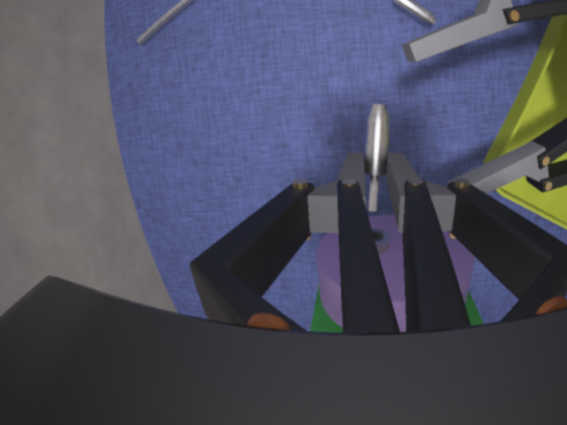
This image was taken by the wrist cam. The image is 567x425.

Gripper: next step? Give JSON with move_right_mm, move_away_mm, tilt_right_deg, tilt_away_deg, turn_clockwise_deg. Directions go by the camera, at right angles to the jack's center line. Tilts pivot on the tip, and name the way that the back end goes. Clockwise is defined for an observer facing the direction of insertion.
{"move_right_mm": 0.5, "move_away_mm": 0.0, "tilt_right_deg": -3, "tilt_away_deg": -6, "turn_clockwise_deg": 0}
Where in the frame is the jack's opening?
(373, 236)
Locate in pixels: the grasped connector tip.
(372, 211)
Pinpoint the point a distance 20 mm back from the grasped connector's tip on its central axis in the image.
(375, 168)
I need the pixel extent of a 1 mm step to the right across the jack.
2.1
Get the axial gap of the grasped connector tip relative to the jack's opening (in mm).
13.4
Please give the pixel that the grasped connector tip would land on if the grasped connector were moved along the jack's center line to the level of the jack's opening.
(371, 236)
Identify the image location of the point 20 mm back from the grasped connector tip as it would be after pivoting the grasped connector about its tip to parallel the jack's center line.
(373, 169)
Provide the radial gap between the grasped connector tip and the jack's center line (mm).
0.5
